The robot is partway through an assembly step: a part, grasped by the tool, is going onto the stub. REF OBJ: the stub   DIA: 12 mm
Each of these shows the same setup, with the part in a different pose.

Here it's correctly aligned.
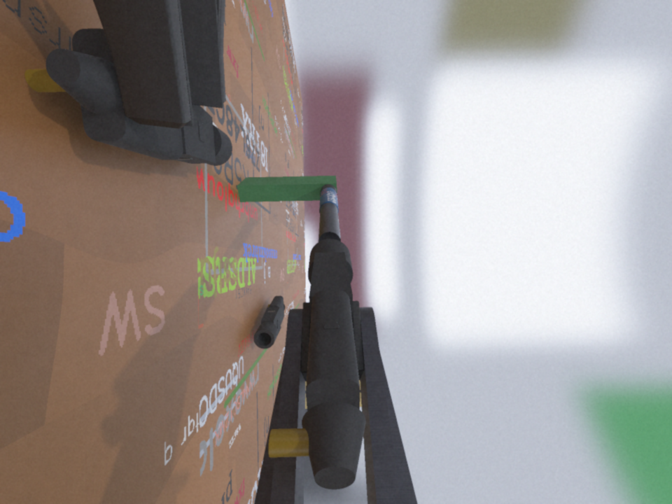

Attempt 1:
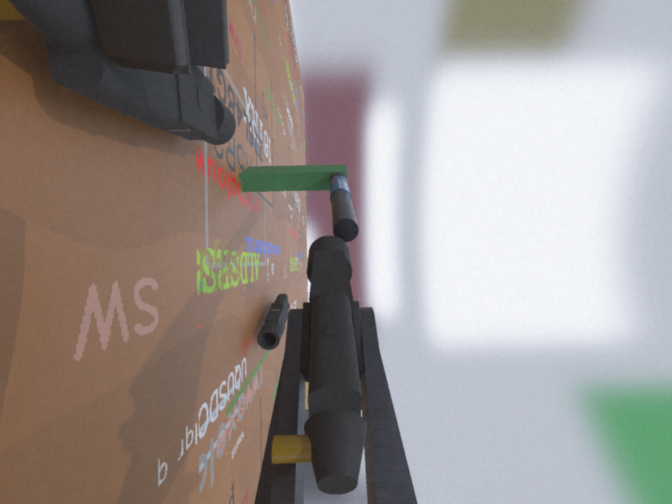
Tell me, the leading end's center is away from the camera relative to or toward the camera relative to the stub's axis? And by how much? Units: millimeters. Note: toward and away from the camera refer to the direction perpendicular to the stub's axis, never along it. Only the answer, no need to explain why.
away, 9.7 mm
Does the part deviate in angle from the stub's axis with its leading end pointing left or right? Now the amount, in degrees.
0°
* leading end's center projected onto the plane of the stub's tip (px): (328, 250)
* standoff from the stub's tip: 3.2 mm

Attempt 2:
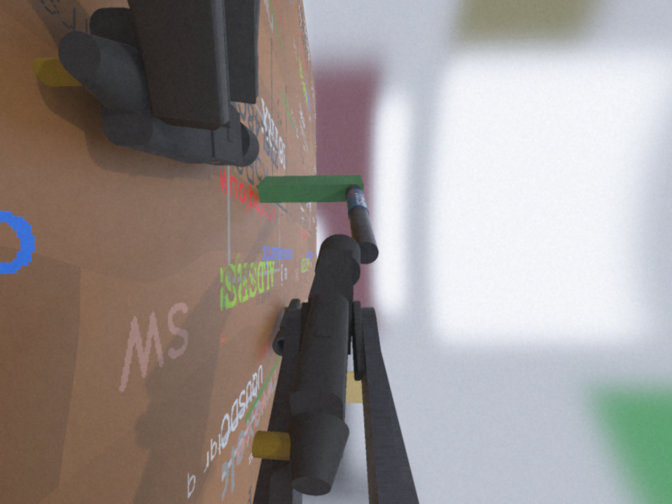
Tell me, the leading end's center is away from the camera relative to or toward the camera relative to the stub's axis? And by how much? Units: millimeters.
toward, 3.0 mm
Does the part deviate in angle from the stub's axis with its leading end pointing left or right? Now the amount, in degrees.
right, 5°
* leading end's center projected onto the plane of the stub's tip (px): (339, 250)
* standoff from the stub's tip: 1.4 mm
